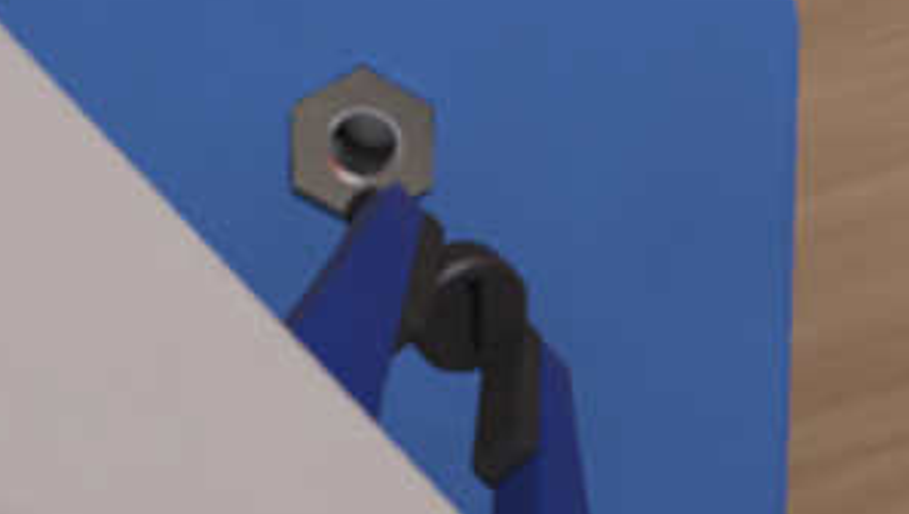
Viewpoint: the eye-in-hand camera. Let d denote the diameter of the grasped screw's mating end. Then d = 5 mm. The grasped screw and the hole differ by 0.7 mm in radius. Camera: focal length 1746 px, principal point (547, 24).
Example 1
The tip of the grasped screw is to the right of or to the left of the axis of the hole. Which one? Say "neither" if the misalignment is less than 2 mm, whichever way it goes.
right

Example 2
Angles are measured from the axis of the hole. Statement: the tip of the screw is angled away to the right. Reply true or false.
false

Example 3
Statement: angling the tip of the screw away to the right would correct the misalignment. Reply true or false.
true
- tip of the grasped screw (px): (370, 211)
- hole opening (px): (362, 146)
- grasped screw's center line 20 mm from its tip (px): (467, 311)
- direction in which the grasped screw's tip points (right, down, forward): [-0.45, -0.28, 0.85]
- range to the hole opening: 17.0 cm
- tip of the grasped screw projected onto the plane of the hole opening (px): (391, 147)
